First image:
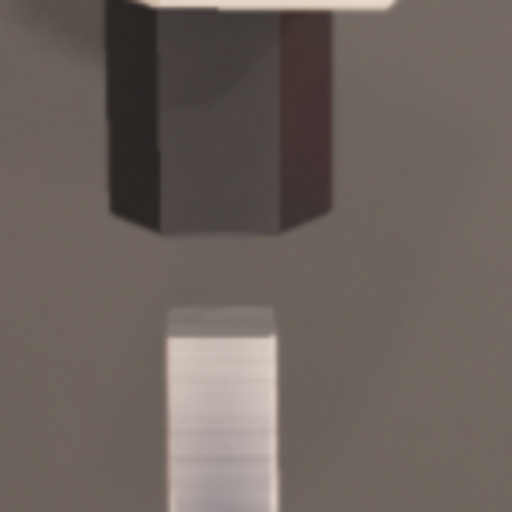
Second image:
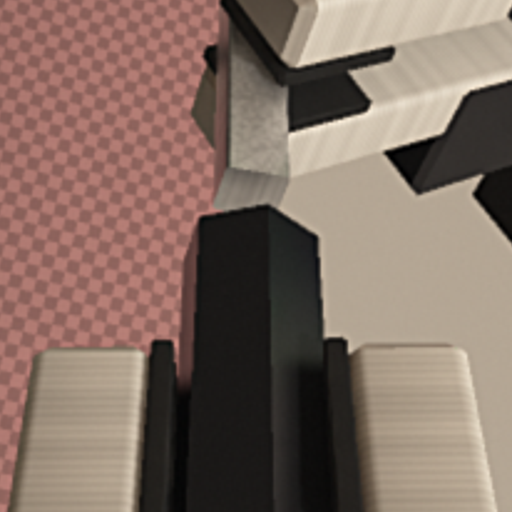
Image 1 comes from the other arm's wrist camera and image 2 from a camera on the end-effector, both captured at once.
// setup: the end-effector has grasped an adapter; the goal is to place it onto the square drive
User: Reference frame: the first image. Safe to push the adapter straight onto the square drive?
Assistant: Yes. It's lined up and straight, so push it straight on.
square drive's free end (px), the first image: [221, 321]
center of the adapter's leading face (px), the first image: [220, 215]
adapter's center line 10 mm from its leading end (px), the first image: [218, 44]
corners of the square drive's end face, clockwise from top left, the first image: [168, 307], [273, 306], [277, 337], [165, 338]
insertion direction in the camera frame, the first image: [0.01, 0.98, 0.18]
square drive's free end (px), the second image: [250, 193]
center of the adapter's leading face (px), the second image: [250, 245]
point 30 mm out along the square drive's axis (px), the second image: [251, 493]
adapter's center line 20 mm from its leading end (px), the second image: [250, 448]
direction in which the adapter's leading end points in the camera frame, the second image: [0.01, -0.67, 0.74]
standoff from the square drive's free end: 6 mm
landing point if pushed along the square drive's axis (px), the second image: [250, 192]
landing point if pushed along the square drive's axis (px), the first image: [221, 321]

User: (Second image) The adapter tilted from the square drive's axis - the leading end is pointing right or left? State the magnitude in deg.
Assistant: 0°
